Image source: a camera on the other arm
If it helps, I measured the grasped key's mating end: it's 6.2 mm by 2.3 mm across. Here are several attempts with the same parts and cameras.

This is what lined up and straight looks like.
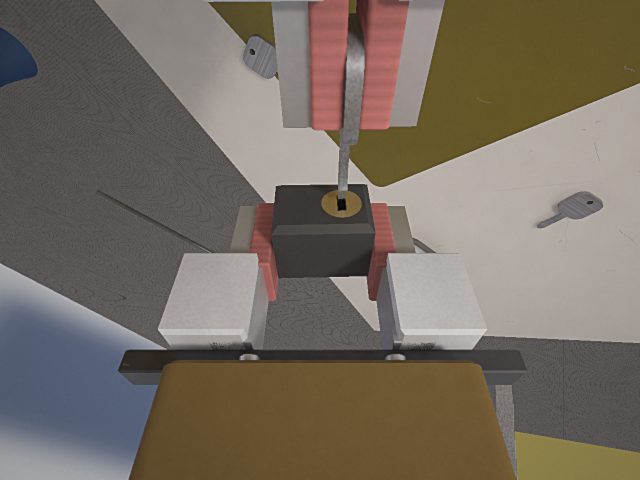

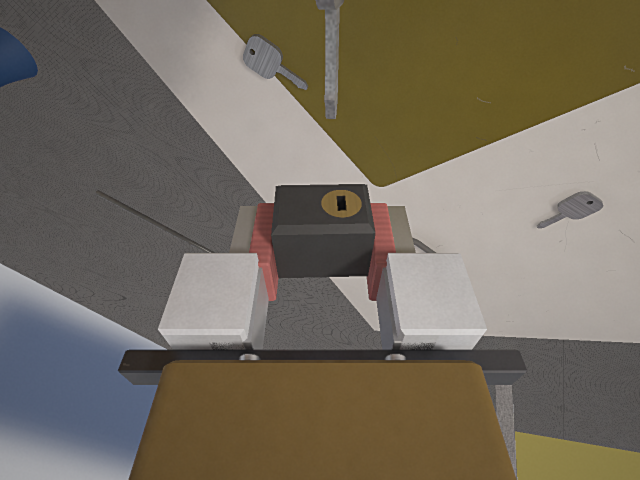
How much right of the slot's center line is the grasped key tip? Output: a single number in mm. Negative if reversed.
-4

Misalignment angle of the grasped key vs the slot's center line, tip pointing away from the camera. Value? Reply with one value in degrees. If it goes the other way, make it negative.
-9

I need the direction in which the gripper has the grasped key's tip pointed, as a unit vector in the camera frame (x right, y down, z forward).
[0.01, 0.76, 0.65]

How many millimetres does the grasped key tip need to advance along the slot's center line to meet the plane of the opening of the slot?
28 mm

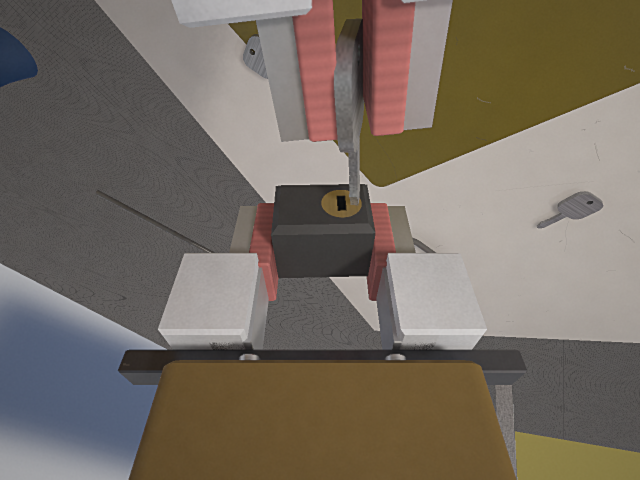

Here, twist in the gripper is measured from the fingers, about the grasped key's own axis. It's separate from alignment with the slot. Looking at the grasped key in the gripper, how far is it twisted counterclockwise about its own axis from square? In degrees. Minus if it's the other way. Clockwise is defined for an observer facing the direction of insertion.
-12

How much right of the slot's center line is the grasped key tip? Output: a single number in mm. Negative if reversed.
4

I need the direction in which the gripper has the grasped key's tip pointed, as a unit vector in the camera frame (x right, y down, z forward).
[0.09, 0.65, 0.75]

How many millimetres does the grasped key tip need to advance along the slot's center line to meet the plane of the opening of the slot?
2 mm

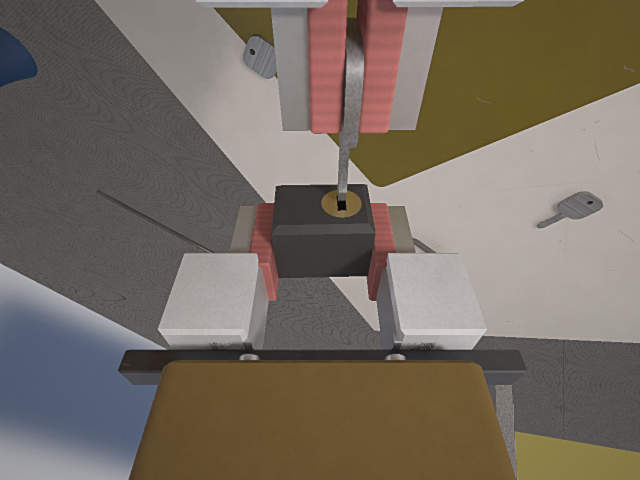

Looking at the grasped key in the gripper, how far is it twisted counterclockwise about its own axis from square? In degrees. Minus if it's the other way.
1

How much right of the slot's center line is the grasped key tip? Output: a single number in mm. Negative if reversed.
0

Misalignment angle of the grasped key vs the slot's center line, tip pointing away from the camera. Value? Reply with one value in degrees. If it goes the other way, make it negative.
0

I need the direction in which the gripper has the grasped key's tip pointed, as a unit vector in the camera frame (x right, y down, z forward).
[0.00, 0.65, 0.76]

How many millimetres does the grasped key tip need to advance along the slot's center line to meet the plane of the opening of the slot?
2 mm
